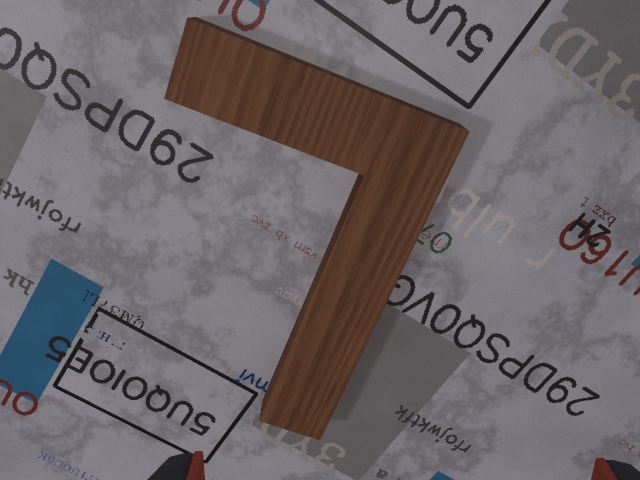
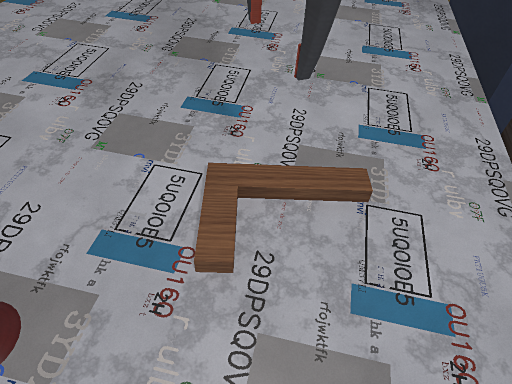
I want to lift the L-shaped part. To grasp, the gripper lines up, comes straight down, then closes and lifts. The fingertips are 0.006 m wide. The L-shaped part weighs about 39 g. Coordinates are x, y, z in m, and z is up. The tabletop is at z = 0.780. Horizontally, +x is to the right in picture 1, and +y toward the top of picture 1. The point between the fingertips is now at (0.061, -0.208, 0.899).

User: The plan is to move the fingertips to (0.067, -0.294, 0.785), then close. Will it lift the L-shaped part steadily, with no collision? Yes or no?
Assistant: No

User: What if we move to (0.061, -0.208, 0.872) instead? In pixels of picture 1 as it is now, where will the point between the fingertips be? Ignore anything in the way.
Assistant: (382, 373)

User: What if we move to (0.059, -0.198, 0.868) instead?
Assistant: (374, 323)

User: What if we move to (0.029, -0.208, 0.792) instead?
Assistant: (264, 236)

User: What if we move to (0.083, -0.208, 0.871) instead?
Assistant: (490, 372)

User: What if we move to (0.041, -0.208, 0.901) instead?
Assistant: (274, 479)

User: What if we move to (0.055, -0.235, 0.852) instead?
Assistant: (347, 418)
